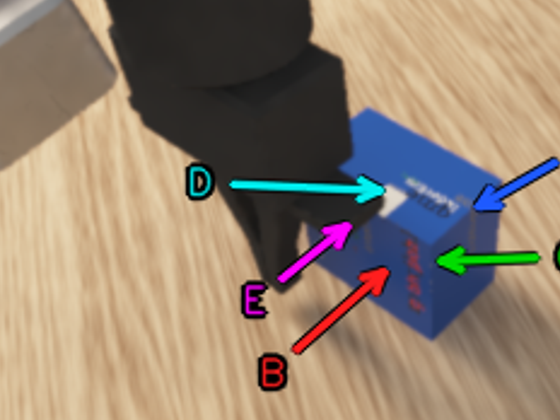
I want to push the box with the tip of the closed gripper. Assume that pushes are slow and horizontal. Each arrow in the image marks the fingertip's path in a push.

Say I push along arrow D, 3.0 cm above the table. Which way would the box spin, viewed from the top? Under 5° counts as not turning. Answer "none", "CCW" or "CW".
CW
